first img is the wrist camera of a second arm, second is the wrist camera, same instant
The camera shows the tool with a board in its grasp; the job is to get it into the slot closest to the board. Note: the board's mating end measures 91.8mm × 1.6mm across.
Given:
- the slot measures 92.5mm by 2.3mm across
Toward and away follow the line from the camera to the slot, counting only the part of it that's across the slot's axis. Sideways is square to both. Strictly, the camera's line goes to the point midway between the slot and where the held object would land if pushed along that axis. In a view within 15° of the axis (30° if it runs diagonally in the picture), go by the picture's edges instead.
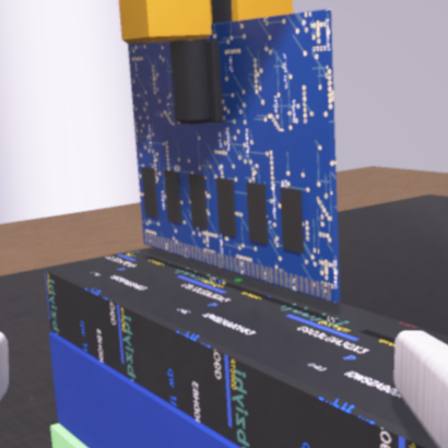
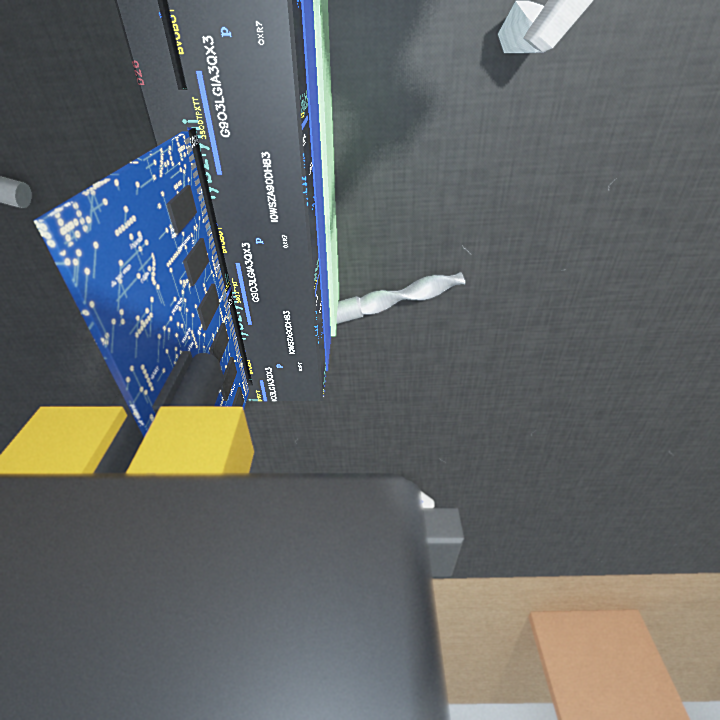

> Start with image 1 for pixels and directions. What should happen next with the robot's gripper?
It's lined up and straight, so push it straight in.
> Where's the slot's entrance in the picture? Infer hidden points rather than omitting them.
[225, 283]
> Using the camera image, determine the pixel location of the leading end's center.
[225, 268]
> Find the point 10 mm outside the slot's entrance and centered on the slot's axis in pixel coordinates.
[223, 246]
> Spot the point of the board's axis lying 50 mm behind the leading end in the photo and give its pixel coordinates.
[214, 74]
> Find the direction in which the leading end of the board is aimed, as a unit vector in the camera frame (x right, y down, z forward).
[0.06, 0.97, 0.22]
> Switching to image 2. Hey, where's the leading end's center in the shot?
[222, 289]
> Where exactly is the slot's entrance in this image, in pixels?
[226, 283]
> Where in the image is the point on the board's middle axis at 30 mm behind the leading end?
[194, 344]
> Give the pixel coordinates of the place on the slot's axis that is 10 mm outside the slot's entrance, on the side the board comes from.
[218, 298]
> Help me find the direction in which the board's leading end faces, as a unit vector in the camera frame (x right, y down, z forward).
[0.00, -0.63, 0.77]
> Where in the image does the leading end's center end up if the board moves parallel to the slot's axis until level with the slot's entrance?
[226, 283]
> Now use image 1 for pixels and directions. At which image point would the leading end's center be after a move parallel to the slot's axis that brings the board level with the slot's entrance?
[226, 283]
